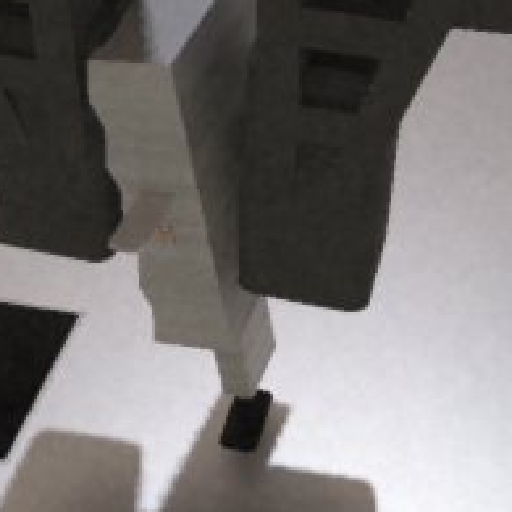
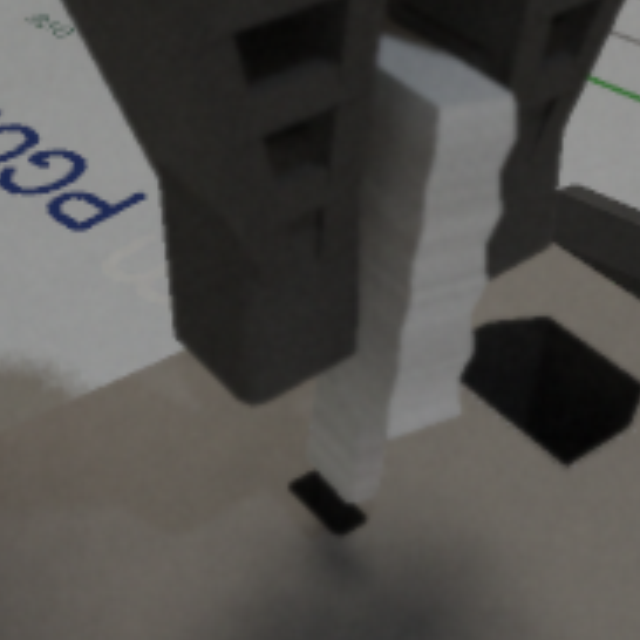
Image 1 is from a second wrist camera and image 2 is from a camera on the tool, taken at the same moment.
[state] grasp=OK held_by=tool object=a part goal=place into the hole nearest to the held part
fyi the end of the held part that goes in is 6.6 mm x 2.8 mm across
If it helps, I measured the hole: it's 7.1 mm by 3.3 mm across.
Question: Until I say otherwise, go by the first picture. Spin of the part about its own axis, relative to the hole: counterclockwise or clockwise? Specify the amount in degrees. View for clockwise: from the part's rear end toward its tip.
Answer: Clockwise, 5 degrees
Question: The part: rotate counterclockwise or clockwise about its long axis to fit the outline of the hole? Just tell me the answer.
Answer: Counterclockwise
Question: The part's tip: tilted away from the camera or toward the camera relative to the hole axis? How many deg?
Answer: Toward, 1 degree
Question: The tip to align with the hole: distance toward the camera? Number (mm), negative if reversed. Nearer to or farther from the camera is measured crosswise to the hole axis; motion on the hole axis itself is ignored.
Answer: 1.5
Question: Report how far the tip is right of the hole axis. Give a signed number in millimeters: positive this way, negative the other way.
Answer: 0.5
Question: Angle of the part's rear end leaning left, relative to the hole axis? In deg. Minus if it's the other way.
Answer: 7
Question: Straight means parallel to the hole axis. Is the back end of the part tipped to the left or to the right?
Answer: left
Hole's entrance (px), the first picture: [246, 418]
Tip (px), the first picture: [250, 369]
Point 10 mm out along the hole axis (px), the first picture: [243, 331]
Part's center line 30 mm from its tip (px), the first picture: [185, 65]
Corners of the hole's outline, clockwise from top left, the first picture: [237, 385], [275, 391], [255, 454], [216, 446]
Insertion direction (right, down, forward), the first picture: [0.03, 0.82, 0.57]
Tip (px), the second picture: [341, 475]
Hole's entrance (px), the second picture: [327, 502]
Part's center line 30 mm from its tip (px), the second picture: [395, 124]
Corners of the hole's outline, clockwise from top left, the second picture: [284, 485], [317, 467], [372, 519], [338, 539]
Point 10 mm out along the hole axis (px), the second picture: [331, 408]
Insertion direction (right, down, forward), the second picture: [-0.07, 0.84, 0.54]
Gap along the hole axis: 4.2 mm
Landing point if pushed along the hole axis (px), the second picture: [339, 514]
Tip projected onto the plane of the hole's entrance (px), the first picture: [251, 405]
